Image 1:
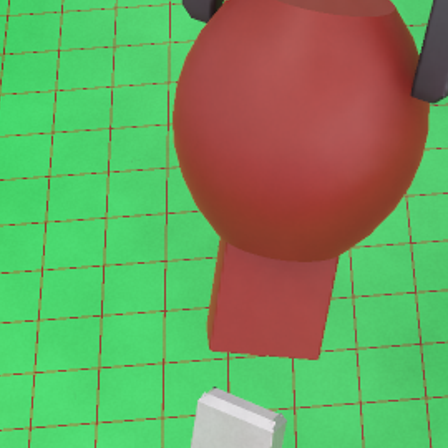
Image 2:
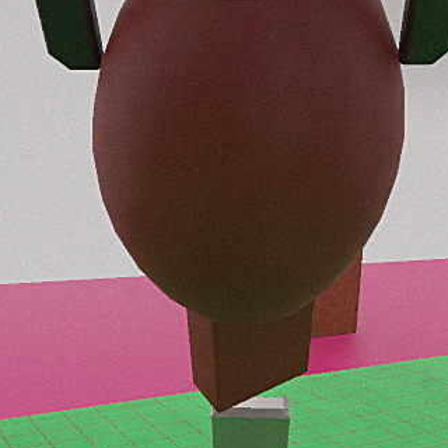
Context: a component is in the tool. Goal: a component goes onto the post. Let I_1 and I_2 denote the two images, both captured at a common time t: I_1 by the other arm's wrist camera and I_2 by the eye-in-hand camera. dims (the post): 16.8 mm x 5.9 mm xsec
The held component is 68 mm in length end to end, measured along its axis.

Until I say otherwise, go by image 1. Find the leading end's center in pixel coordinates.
[262, 343]
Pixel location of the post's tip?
[243, 403]
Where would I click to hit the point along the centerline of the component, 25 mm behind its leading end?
[283, 224]
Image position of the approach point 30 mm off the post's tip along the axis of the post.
[267, 265]
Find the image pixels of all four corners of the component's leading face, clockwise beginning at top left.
[205, 325], [312, 335], [319, 361], [208, 351]
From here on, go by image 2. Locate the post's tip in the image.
[250, 402]
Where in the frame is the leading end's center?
[251, 377]
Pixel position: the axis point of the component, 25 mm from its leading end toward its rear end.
[251, 270]
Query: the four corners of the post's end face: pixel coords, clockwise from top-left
[214, 393], [287, 395], [287, 411], [213, 409]
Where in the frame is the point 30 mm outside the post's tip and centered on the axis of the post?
[251, 287]
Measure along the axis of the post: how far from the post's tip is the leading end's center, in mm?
11.7 mm
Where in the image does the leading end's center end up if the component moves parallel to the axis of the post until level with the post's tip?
[250, 416]
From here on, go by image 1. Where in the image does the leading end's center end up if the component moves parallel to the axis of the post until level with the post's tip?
[252, 395]
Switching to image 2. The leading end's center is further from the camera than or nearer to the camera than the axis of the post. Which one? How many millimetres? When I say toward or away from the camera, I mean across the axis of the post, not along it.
4.0 mm nearer
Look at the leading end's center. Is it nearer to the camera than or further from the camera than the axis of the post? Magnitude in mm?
4.0 mm nearer
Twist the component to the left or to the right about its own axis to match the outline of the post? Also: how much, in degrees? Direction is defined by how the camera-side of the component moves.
34 degrees left
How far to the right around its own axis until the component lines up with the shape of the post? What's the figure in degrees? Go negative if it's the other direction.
-34
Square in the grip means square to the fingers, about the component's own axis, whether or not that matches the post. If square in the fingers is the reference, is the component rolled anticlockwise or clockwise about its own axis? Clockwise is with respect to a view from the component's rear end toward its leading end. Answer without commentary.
anticlockwise
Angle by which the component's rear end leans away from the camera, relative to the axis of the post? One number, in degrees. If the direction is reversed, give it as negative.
0
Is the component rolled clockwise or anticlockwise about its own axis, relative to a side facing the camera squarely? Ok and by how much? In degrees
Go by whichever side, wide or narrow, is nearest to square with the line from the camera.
33 degrees anticlockwise
